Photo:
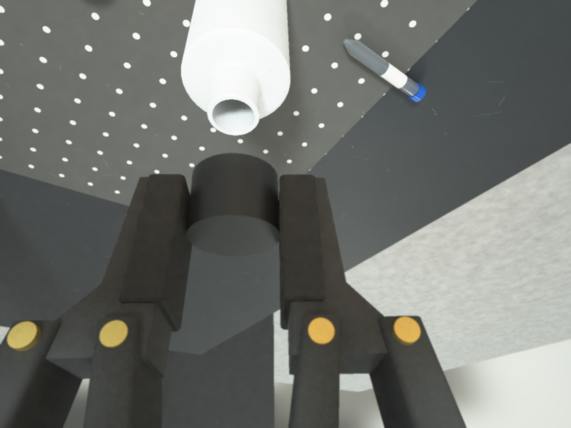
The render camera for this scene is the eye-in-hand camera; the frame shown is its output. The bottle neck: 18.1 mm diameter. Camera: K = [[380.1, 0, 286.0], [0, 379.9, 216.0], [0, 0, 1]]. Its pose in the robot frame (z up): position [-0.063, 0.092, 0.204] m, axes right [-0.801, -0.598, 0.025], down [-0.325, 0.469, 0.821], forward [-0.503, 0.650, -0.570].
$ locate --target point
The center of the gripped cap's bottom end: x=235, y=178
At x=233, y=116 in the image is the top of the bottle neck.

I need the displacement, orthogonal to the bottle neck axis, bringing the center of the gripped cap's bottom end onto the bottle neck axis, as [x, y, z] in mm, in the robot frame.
[-4.8, 13.7, 0.0]

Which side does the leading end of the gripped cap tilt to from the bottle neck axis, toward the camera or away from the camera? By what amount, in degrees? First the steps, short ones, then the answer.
If it were straight, the gripped cap would be seen about 50° from end-on
It's seen about 55° from end-on
Its tail end leans 55 - 50 = 5° away from the camera, so its leading end points toward the camera
Answer: 5° toward

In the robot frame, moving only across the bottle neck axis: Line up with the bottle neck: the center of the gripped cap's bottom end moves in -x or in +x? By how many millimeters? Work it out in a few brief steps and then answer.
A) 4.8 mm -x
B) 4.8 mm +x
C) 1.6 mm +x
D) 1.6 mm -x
Move right ≈ -2.0 mm, along [-0.89, -0.46, 0.00]
Move away from the camera ≈ 14.4 mm, along [-0.46, 0.89, 0.00]
x: -2.0 × -0.89 + 14.4 × -0.46 = -4.8 mm
Answer: A

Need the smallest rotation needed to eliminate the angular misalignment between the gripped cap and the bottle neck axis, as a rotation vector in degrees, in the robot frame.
[4, 4, 0]

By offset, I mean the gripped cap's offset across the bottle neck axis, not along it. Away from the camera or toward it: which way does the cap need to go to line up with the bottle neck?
away

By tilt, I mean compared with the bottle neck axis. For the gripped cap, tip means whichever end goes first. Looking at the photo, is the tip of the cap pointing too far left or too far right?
It's pointing too far left.
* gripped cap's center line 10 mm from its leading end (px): x=234, y=212
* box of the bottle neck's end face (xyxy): [207, 95, 259, 135]
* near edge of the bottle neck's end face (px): x=234, y=95
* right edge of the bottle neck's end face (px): x=259, y=119
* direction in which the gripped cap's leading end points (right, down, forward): [-0.04, -0.87, 0.49]
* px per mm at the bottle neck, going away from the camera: 2.2

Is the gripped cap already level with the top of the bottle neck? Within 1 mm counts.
no
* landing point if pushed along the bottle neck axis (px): x=242, y=82
